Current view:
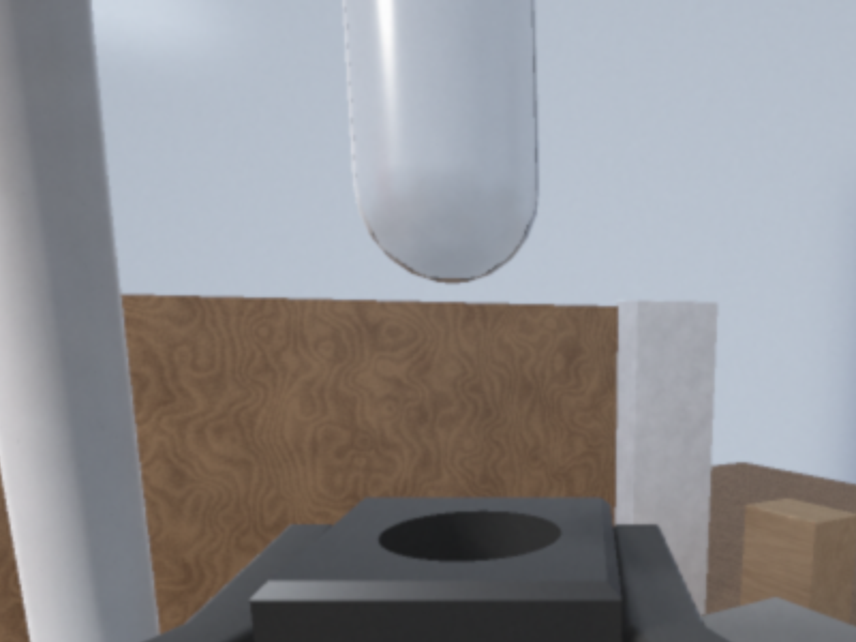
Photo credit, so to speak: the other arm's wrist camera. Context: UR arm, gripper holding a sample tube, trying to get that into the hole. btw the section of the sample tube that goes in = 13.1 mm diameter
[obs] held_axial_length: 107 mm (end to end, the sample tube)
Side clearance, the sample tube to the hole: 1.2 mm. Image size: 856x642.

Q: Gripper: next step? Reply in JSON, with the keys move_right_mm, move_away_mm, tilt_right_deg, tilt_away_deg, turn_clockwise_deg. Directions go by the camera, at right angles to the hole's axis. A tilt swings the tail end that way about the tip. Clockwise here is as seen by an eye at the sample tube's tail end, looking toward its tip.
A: {"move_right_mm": 0.7, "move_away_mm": 4.7, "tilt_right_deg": 0, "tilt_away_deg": -6, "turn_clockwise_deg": 0}

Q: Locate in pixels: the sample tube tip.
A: (451, 280)

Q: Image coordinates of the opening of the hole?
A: (471, 533)

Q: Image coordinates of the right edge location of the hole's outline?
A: (560, 529)

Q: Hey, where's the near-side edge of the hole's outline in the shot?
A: (472, 561)

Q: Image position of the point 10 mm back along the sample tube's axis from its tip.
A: (446, 135)

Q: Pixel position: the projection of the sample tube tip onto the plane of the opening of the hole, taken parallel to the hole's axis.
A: (463, 550)
